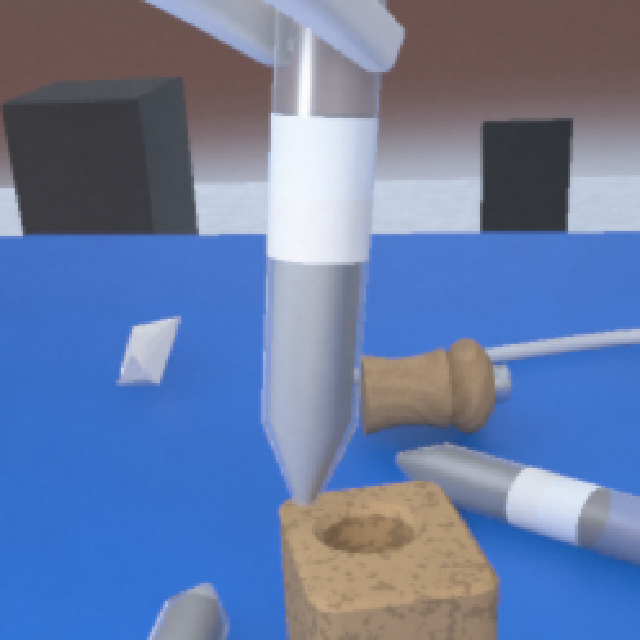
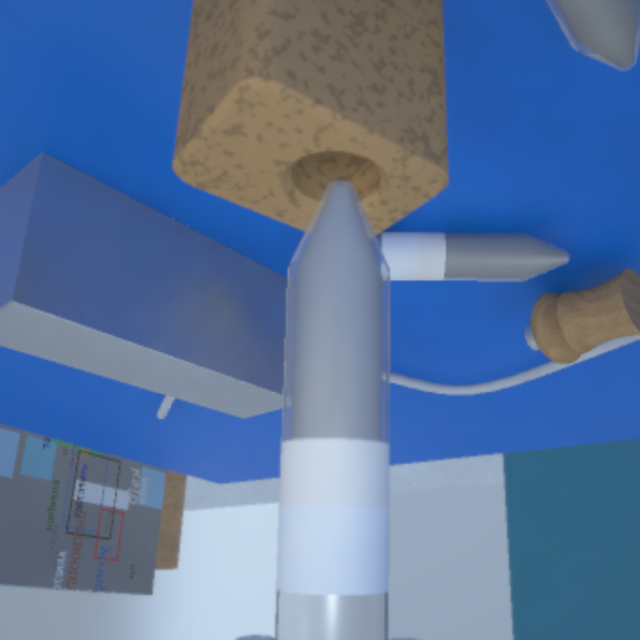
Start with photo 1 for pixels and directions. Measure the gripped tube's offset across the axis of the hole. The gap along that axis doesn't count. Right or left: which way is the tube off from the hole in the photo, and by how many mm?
Left, 12.0 mm
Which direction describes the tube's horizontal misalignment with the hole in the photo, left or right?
Left
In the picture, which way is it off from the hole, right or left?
left
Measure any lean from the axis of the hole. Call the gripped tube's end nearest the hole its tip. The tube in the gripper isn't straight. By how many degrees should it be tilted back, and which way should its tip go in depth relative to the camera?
6.4°, tip away from the camera
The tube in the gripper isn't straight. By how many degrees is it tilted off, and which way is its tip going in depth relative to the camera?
6.4°, tip toward the camera
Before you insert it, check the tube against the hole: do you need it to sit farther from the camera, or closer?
Farther
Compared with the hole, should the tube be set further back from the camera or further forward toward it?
Further back
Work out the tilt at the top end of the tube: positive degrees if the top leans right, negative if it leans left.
+5.9°
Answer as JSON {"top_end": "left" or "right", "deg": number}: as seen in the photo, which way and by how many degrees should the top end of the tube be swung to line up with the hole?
{"top_end": "left", "deg": 5.9}
